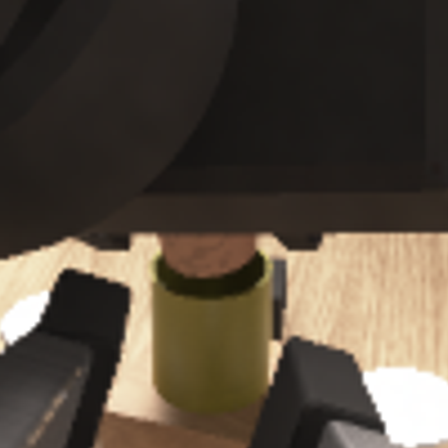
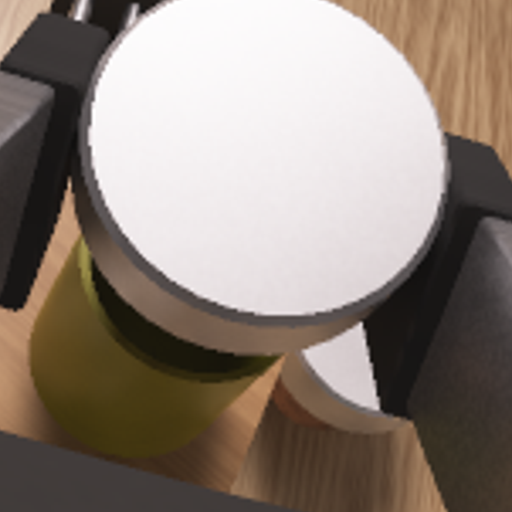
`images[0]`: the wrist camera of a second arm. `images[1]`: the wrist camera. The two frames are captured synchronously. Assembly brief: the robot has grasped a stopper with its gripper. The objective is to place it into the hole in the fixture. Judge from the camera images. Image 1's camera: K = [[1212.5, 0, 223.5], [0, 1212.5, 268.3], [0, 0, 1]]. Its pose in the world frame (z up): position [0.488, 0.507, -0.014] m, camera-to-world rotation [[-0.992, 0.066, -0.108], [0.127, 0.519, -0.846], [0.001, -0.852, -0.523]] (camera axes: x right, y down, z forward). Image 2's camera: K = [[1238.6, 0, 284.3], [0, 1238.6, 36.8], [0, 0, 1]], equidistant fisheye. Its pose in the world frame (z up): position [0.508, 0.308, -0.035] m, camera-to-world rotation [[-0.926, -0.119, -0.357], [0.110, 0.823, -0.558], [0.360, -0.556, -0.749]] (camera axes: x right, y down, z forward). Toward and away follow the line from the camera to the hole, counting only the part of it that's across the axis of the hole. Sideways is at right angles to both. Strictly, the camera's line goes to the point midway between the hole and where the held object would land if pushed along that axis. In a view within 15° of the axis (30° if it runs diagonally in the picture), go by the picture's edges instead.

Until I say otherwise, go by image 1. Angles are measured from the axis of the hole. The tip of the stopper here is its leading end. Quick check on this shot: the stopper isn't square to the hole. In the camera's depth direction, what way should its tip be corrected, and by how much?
Toward the camera, 6°

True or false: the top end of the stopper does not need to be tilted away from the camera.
False

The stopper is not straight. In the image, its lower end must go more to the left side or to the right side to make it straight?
left

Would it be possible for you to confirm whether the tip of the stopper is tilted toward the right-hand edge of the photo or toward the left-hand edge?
It is tilted toward the right-hand edge.

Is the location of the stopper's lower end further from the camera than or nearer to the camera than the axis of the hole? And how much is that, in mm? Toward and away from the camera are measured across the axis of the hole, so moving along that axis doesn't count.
0.2 mm further
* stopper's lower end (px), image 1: (210, 247)
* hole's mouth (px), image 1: (210, 266)
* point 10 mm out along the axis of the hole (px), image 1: (210, 232)
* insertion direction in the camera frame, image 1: [0.00, 0.85, 0.52]
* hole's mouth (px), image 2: (198, 269)
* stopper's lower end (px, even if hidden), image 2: (212, 249)
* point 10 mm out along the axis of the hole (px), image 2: (222, 236)
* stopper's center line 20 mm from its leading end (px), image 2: (245, 190)
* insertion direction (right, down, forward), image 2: [-0.36, 0.56, 0.75]
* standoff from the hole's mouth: 5.7 mm
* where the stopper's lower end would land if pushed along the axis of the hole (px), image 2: (198, 268)
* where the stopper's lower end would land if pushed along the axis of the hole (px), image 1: (210, 266)

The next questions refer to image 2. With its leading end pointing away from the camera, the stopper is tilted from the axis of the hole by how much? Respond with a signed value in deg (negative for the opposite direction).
9

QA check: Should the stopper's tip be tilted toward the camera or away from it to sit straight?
The tip should be tilted 9° toward the camera.
